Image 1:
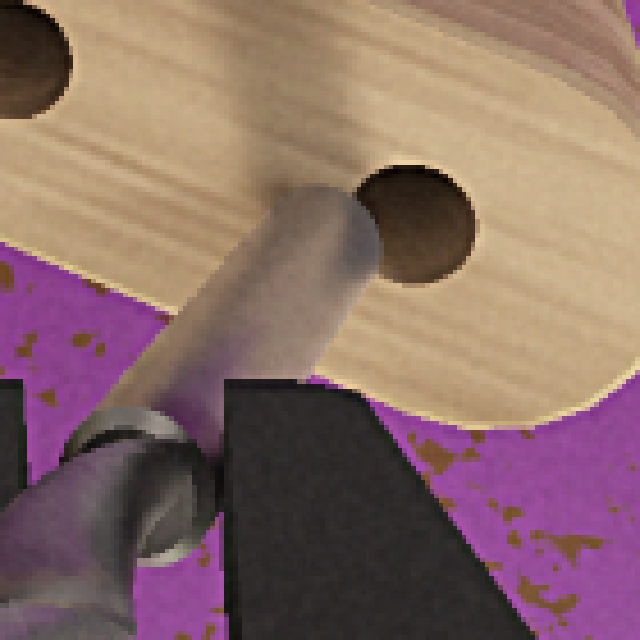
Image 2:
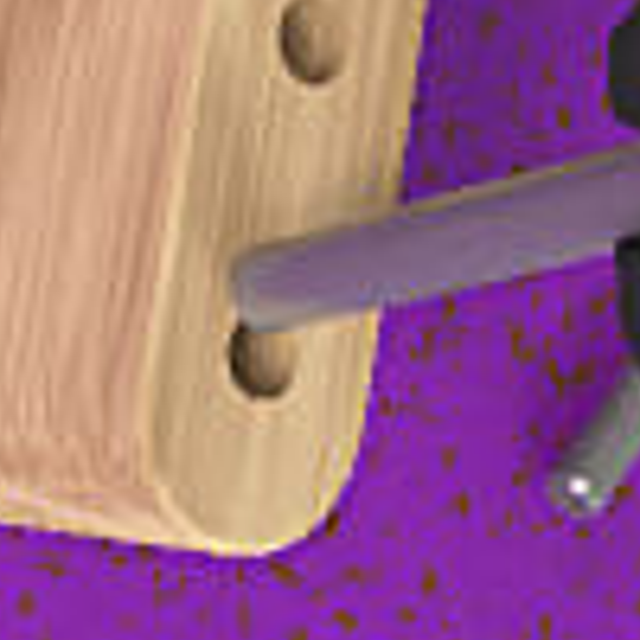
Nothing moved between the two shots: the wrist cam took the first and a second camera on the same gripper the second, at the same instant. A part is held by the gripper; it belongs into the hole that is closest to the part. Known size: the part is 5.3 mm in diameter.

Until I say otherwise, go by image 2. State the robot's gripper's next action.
Tilt the part's back end 11.1° toward the bottom of the picture and 5.3° to the near side, pivoting on its leading end. Shift the part 0.4 cm toward the bottom of the picture and 0.1 cm to the far side. Then guide it straight in.
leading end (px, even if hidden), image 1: (323, 241)
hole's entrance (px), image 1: (410, 224)
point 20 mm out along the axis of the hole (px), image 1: (416, 440)
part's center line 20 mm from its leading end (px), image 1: (216, 381)
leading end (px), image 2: (254, 291)
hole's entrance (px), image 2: (264, 353)
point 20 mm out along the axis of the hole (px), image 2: (519, 361)
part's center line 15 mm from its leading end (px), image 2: (456, 241)
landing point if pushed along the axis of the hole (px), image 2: (247, 291)
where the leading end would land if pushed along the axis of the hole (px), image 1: (323, 235)
